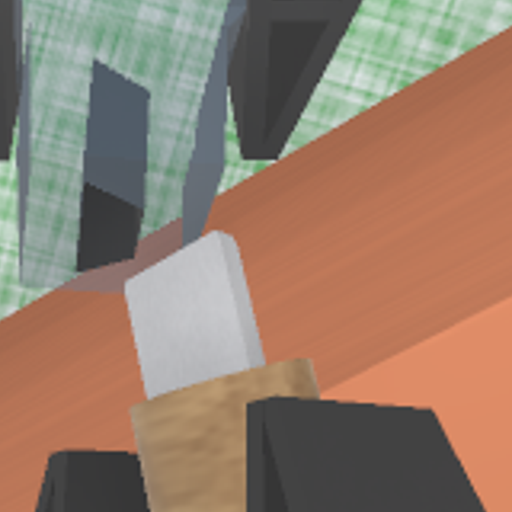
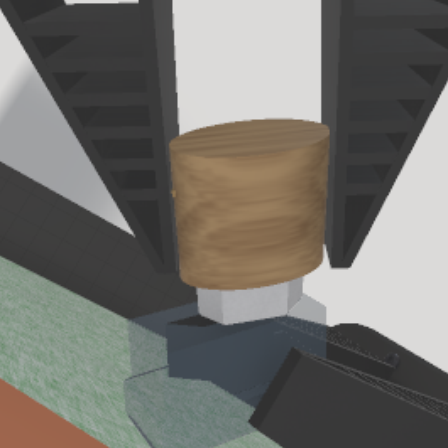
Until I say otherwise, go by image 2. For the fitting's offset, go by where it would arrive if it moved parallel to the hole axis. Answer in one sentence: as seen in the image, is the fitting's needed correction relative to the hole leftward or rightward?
Its needed correction is leftward.

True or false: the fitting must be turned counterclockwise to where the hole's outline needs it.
True

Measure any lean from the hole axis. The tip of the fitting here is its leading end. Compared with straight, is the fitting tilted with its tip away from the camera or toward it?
It's tilted with its tip away from the camera.

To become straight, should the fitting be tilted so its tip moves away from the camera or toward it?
It should be tilted so its tip moves toward the camera.

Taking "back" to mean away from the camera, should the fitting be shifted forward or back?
back

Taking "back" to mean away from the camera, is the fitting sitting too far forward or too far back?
too far forward

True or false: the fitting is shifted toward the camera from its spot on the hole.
True
